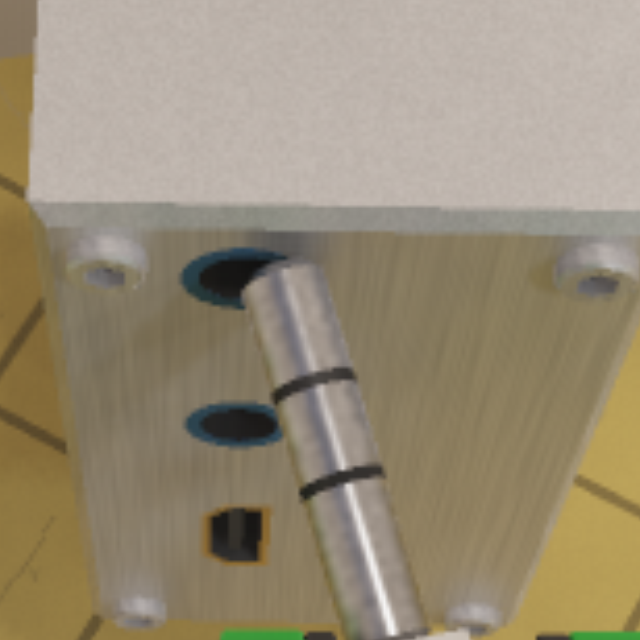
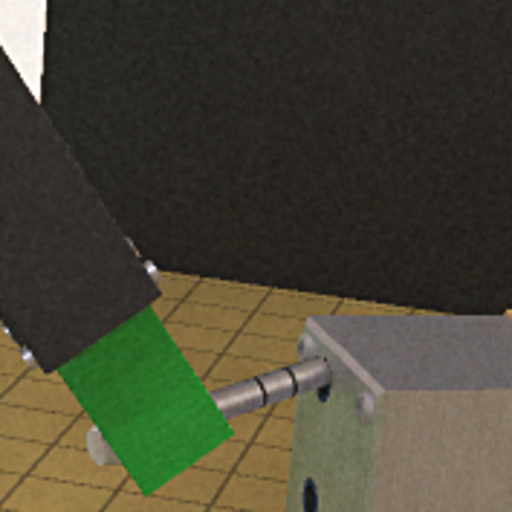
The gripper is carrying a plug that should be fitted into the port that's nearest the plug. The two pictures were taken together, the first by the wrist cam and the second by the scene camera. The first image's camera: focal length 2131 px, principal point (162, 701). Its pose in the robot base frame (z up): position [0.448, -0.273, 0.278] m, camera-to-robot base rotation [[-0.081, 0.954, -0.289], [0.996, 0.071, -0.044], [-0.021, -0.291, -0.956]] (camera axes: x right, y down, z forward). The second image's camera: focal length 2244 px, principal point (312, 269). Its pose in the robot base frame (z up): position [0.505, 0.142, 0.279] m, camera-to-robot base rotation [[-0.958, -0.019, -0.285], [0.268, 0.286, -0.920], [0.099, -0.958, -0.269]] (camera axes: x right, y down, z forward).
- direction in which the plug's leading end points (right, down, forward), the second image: [0.81, -0.25, 0.53]
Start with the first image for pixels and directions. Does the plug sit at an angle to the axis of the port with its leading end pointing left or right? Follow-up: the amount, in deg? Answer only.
left, 17 degrees
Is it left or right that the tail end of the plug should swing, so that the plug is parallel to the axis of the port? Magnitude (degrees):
left, 17 degrees
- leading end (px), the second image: (324, 369)
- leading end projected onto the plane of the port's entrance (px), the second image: (328, 369)
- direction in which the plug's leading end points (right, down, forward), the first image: [-0.27, -0.96, 0.11]
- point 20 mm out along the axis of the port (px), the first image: (238, 523)
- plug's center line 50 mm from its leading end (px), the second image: (115, 441)
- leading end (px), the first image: (278, 270)
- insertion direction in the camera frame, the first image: [0.03, -0.96, 0.29]
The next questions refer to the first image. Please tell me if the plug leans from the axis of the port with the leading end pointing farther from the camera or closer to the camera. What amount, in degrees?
closer, 11 degrees
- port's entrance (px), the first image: (243, 279)
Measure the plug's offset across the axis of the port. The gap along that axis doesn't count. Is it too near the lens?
Yes
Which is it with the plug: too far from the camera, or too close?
Too close to the camera, 3 mm.
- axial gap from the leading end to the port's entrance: 1 mm
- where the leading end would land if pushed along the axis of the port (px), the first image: (278, 259)
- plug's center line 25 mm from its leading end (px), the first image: (373, 588)
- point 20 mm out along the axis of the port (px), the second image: (230, 381)
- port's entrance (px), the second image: (323, 379)
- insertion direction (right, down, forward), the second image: [0.94, 0.00, 0.33]
